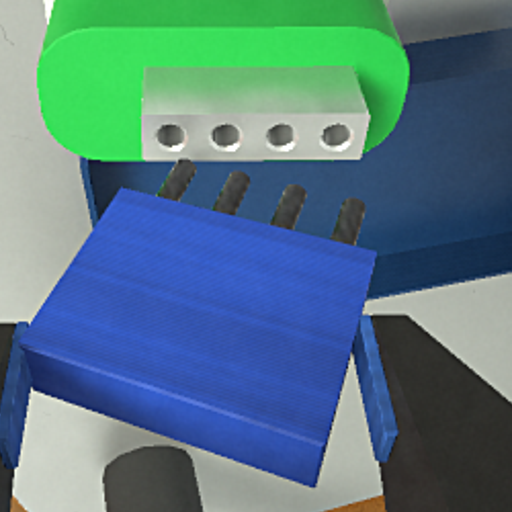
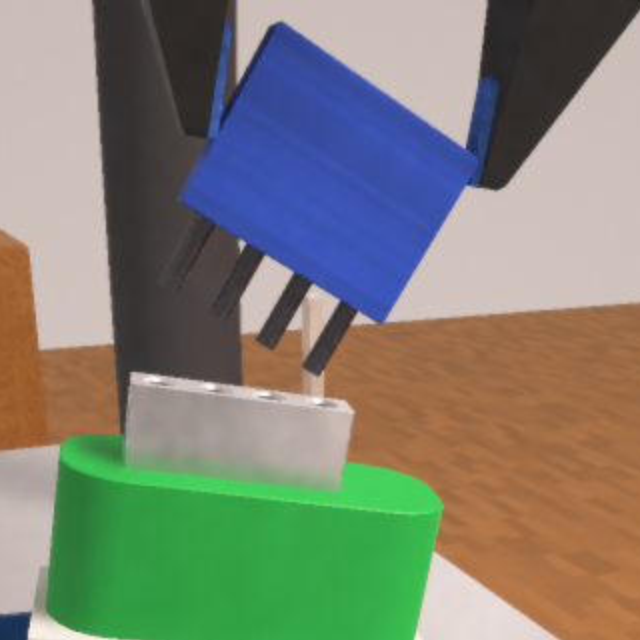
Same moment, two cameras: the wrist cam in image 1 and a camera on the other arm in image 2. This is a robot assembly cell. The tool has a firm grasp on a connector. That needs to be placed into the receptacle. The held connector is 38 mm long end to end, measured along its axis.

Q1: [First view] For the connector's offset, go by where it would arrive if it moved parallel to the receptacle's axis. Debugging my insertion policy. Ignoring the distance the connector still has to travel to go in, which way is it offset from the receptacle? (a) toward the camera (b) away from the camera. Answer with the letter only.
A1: b
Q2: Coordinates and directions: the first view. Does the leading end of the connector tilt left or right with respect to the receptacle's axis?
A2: Right
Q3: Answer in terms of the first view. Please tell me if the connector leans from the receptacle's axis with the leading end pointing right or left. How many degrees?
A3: Right, 21.6°
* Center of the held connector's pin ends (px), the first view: (267, 186)
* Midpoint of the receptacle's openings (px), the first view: (253, 137)
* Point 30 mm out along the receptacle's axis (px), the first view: (274, 299)
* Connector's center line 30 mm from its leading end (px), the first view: (189, 356)
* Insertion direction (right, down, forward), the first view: [-0.01, -0.69, 0.72]
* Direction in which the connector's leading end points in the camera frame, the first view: [0.36, -0.65, 0.67]
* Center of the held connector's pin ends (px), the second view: (241, 331)
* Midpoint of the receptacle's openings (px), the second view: (242, 392)
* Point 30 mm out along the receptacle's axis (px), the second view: (273, 179)
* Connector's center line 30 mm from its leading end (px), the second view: (348, 143)
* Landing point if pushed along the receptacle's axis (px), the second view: (232, 388)
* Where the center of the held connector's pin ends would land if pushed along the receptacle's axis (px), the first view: (262, 147)
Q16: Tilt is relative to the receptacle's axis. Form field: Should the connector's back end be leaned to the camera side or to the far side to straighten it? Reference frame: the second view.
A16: The back end should be leaned 3.4° to the camera side.
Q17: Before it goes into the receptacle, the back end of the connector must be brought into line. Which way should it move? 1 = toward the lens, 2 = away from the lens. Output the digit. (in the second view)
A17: 1
